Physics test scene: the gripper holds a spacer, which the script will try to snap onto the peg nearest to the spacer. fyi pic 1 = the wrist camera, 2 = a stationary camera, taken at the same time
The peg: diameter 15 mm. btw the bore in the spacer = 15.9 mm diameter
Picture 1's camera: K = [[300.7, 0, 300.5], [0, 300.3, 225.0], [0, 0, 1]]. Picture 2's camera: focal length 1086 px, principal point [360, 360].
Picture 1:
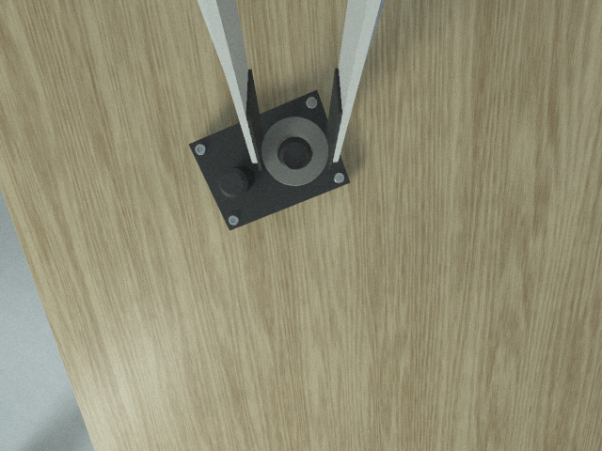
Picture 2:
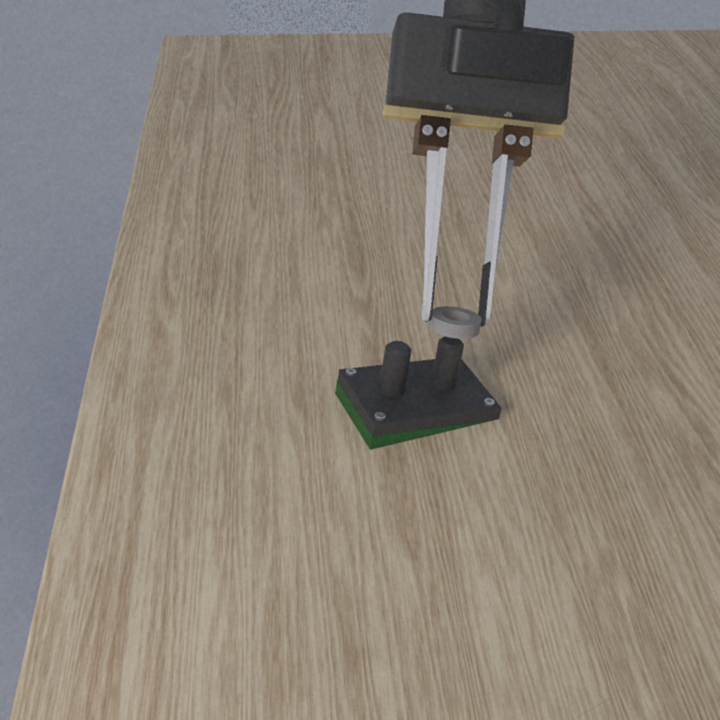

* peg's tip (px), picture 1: [294, 157]
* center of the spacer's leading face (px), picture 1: [295, 154]
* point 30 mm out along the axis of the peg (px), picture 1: [294, 159]
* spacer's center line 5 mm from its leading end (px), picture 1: [295, 152]
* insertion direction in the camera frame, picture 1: [-0.02, -0.24, 0.97]
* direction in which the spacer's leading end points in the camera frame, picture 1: [-0.02, -0.09, 1.00]
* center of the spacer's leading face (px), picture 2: [454, 328]
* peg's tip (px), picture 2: [451, 340]
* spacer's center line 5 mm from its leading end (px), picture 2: [455, 320]
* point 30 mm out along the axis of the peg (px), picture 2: [460, 294]
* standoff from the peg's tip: 6.7 mm
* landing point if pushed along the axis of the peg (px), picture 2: [452, 338]
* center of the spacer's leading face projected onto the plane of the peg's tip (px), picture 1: [295, 153]
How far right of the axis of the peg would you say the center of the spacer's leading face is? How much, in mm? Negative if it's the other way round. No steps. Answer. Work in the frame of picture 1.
0.2
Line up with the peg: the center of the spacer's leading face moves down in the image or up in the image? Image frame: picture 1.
down
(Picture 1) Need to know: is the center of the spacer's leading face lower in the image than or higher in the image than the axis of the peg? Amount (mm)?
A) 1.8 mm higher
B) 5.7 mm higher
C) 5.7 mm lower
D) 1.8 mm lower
A
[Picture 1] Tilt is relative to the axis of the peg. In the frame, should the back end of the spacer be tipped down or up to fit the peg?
down
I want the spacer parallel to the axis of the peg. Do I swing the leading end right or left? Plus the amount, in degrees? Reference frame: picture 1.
0°
